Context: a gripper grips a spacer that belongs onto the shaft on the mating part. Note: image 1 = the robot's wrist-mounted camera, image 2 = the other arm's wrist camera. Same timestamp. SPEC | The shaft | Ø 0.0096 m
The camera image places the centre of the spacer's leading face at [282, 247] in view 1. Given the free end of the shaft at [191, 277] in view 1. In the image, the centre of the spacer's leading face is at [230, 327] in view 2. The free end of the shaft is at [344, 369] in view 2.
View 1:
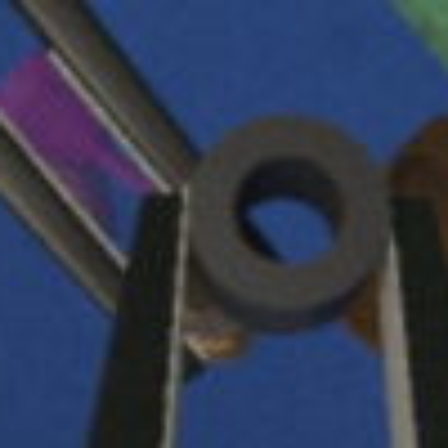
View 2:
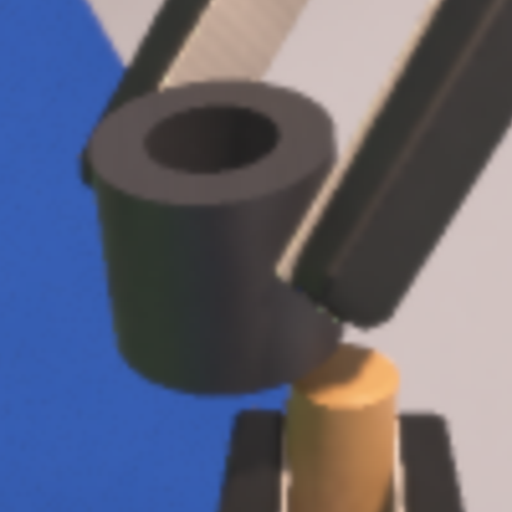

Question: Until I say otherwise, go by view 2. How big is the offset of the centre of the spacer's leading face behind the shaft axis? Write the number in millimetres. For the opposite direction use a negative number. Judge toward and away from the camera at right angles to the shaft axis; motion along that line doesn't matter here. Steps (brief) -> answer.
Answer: Leading end at [230, 327], shaft at [344, 369]
Gap along the axis ≈ 1.4 mm
Pushed straight on, it lands at [230, 339]
Its miss has a component of 27.5 px away from the viewer
Scale that way ≈ 6.29 px/mm
Offset = 27.5 / 6.29 = 4.4 mm
Answer: 4.4
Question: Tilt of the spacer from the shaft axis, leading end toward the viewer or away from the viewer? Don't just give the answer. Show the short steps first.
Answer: Leading end at [230, 327]
10 mm back along its center line: [221, 234]
If it were straight, that would be at [230, 230]
The difference has a component of 3.0 px toward the viewer
At about 5.81 px/mm, that's 3.0 / 5.81 = 0.5 mm
Its tail end leans asin(0.5 / 10) = 3° that way, so its leading end points away from the viewer
Answer: away
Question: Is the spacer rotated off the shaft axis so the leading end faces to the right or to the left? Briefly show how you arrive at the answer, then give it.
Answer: Leading end at [230, 327]
10 mm back along its center line: [221, 234]
If it were straight, that would be at [230, 230]
The difference has a component of 9.2 px to the left
At about 11.59 px/mm, that's 9.2 / 11.59 = 0.8 mm
Its tail end leans asin(0.8 / 10) = 5° that way, so its leading end points to the right
Answer: right
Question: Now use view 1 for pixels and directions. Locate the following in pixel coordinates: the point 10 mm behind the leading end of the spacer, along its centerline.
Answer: [285, 229]
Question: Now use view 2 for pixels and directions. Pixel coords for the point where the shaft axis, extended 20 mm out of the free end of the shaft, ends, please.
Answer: [351, 169]
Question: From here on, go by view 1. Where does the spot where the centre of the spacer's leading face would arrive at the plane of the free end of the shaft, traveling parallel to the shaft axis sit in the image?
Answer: [282, 248]
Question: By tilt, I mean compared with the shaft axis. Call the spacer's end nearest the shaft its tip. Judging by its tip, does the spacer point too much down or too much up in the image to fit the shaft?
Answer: down
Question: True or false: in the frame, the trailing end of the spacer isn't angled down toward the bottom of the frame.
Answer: True
